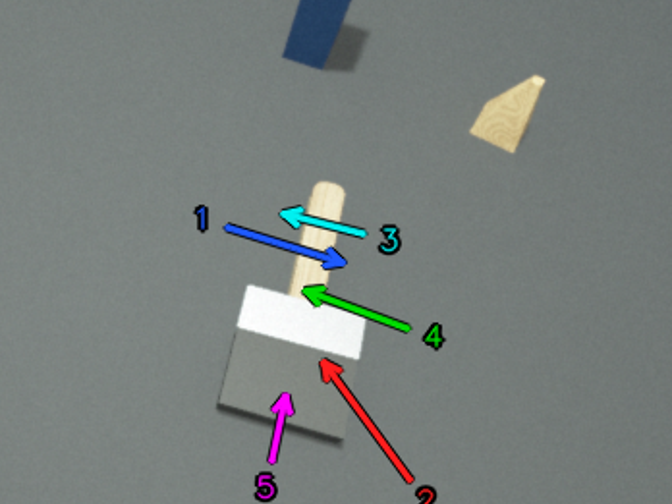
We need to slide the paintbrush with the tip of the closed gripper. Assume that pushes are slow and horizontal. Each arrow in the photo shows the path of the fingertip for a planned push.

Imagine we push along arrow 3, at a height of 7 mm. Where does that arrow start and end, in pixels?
From (363, 233) to (283, 213)

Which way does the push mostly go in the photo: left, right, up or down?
left

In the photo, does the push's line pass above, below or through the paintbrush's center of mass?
Above it

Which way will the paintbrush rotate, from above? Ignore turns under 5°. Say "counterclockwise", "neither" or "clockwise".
counterclockwise
